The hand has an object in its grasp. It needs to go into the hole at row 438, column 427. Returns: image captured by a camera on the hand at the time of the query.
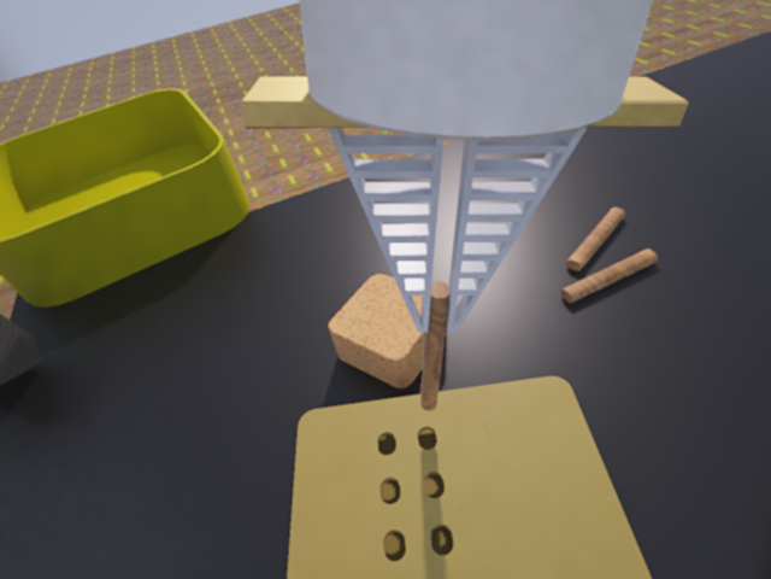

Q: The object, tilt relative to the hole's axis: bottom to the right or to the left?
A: left

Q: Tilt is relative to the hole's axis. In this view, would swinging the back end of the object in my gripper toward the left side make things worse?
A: No

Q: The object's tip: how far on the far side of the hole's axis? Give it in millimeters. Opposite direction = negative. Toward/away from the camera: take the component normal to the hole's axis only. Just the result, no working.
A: 9

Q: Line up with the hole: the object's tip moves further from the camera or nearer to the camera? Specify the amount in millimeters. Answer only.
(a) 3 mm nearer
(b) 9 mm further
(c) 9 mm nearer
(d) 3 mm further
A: c

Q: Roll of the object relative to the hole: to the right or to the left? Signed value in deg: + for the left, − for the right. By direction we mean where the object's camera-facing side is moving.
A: 3

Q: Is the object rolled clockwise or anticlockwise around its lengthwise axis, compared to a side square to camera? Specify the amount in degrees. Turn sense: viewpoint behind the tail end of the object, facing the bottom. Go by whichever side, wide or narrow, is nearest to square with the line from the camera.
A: 9° anticlockwise

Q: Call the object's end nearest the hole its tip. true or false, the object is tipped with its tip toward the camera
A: true

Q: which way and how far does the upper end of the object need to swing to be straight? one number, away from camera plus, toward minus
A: -6°

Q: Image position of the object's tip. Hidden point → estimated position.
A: (428, 401)

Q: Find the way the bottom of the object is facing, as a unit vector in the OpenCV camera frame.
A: [0.00, 0.78, 0.62]

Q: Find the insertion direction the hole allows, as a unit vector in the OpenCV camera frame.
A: [0.14, 0.70, 0.70]

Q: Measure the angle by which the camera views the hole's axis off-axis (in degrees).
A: 27

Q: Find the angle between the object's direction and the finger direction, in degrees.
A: 0

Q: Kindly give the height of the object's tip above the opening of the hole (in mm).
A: 13

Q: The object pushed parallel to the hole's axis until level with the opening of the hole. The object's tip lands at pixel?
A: (430, 417)
